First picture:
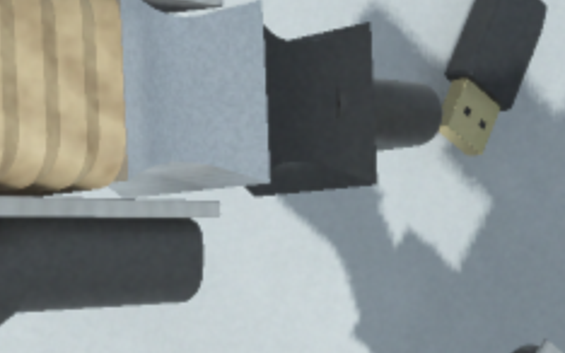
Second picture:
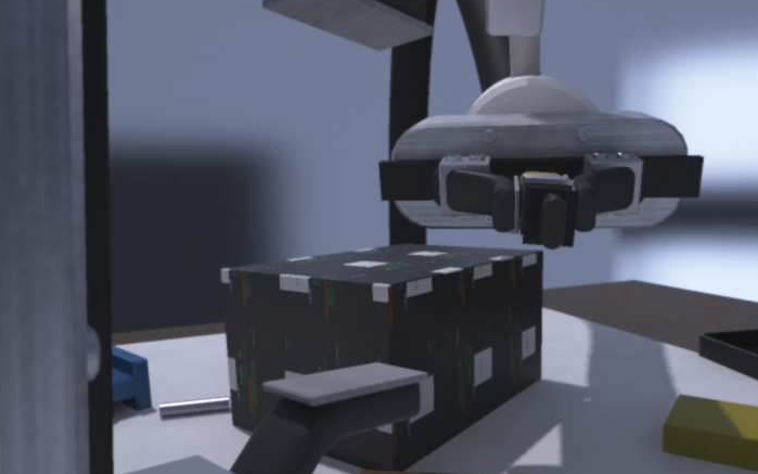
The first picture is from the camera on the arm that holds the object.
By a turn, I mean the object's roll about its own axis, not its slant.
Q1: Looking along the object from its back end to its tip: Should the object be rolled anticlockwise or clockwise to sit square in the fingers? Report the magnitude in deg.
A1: 4° clockwise
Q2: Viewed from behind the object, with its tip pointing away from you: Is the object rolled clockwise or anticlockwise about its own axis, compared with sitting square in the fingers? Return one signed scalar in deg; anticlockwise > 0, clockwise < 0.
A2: 4
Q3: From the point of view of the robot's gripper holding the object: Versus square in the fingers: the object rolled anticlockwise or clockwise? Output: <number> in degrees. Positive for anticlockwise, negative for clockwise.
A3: 4
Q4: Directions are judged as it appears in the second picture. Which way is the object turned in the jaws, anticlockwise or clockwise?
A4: clockwise
